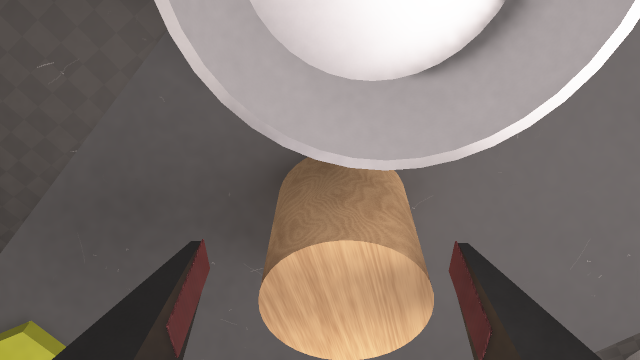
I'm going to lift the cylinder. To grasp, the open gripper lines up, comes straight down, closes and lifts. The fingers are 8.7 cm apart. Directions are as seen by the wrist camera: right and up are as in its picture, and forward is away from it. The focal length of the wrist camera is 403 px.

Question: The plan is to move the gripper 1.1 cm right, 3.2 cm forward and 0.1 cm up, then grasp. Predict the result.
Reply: It's held firmly, and lifts cleanly.

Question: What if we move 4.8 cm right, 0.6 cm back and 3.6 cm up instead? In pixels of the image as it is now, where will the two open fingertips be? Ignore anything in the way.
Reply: (340, 151) and (597, 152)

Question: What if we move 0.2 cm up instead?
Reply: (207, 248) and (451, 250)

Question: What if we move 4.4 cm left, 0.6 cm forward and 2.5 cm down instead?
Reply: (93, 318) and (326, 321)
